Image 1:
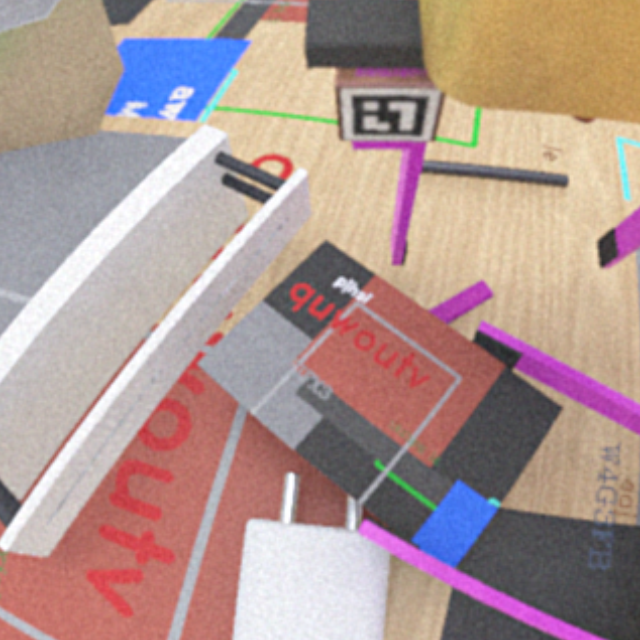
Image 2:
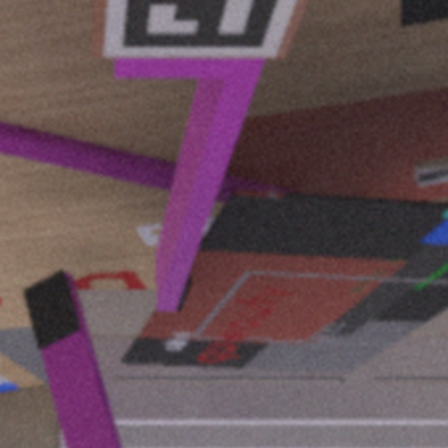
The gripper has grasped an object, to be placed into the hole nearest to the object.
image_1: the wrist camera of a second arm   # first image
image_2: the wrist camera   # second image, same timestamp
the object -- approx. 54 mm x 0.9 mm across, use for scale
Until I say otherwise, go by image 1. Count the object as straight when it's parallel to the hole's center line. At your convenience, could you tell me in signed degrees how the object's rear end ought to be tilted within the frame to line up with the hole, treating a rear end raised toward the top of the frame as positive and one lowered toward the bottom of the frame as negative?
+7.7°
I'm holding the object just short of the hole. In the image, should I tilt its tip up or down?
Down
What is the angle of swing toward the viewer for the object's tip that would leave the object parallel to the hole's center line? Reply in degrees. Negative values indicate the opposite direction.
+1.2
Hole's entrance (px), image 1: [234, 280]
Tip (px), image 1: [263, 298]
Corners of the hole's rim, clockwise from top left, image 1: [286, 218], [286, 221], [178, 350], [176, 348]
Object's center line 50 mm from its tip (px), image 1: [402, 405]
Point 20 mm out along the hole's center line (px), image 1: [288, 311]
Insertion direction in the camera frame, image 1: [-0.85, -0.46, 0.25]
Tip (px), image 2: [237, 366]
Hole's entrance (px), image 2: [229, 379]
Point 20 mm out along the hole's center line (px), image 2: [244, 357]
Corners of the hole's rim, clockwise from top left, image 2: [118, 376], [340, 376], [340, 382], [118, 382]
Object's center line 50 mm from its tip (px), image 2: [321, 289]
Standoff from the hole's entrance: 11.2 mm
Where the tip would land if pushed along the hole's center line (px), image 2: [229, 378]
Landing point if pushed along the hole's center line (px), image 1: [234, 281]
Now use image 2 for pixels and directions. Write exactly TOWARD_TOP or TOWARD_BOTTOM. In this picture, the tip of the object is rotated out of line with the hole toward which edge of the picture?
TOWARD_BOTTOM
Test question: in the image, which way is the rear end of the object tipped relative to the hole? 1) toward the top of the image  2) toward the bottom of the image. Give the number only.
1
